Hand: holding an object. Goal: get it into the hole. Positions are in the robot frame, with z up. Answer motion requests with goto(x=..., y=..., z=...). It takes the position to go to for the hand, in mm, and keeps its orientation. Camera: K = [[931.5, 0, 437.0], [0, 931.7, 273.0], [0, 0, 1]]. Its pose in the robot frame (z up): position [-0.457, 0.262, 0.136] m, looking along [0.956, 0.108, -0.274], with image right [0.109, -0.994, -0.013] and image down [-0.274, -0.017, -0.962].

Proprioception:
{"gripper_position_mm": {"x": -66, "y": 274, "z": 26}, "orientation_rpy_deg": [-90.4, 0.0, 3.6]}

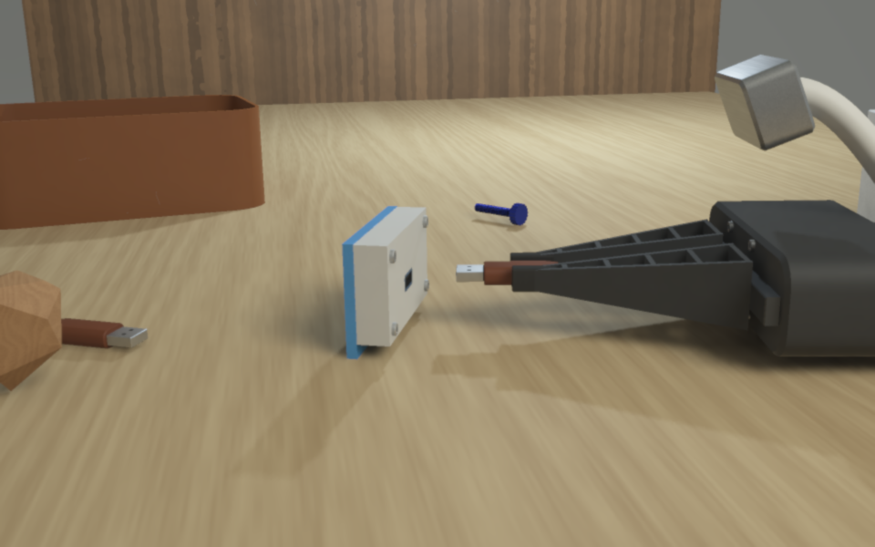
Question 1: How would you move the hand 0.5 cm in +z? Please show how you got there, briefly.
Now at {"x": -66, "y": 274, "z": 26}
Move by {"x": 0, "y": 0, "z": 5}
x: -66 + 0 = -66
y: 274 + 0 = 274
z: 26 + 5 = 31
Final answer: goto(x=-66, y=274, z=31)
